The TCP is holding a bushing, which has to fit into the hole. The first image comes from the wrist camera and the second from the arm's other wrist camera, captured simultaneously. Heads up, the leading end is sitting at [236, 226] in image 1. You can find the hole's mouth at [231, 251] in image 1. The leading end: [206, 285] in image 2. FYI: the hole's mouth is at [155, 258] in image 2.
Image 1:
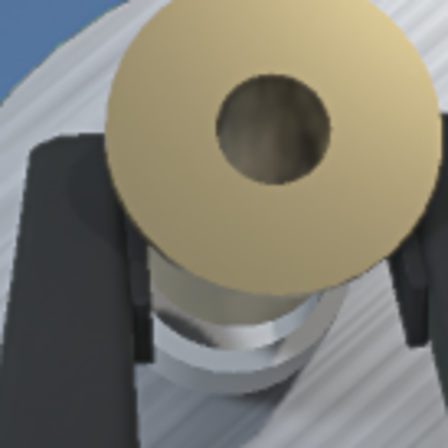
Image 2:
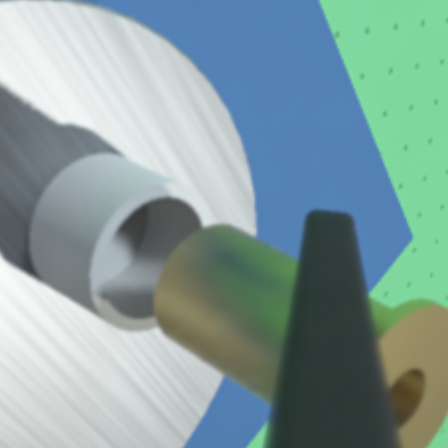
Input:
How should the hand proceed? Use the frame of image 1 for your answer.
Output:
It's lined up and straight, so guide it straight in.
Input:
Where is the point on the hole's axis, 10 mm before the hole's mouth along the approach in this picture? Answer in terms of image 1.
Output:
[237, 226]
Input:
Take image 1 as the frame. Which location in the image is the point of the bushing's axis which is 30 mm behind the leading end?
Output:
[269, 140]
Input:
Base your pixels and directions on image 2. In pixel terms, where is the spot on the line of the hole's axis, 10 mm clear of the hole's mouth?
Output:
[205, 285]
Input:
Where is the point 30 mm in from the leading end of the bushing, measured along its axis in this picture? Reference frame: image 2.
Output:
[380, 386]
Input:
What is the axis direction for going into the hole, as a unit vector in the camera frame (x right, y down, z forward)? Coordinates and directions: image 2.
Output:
[-0.75, -0.37, 0.55]
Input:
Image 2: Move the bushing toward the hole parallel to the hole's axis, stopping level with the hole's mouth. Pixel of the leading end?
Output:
[155, 258]
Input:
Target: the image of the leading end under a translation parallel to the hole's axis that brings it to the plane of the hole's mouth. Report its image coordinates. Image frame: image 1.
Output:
[230, 251]
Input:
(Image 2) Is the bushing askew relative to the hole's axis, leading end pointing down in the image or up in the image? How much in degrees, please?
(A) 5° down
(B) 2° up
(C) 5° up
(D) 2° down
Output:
B
